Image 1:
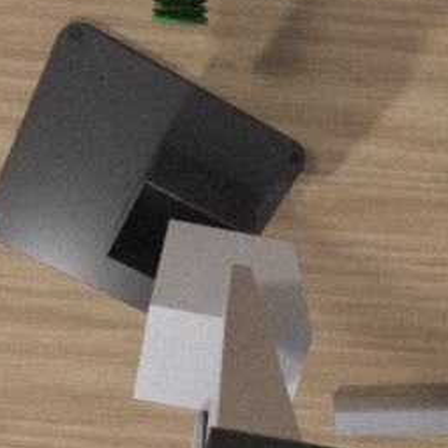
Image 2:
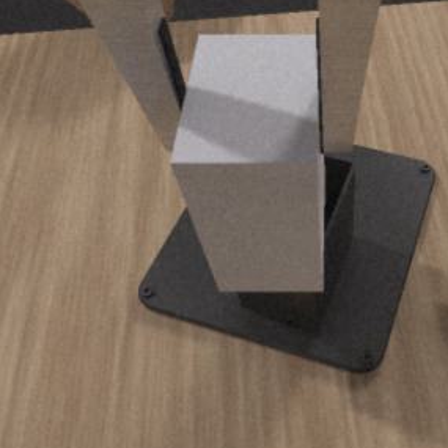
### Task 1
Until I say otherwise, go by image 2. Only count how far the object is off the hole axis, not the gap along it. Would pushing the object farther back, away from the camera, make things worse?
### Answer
No
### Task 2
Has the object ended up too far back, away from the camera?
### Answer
No
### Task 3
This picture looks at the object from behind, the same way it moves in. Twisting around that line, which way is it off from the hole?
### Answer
Counterclockwise.
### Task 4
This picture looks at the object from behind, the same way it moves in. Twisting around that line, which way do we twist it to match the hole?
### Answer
Clockwise.
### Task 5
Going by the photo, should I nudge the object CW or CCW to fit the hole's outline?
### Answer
Nudge it 18° CW.
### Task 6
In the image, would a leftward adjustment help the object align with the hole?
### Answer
No
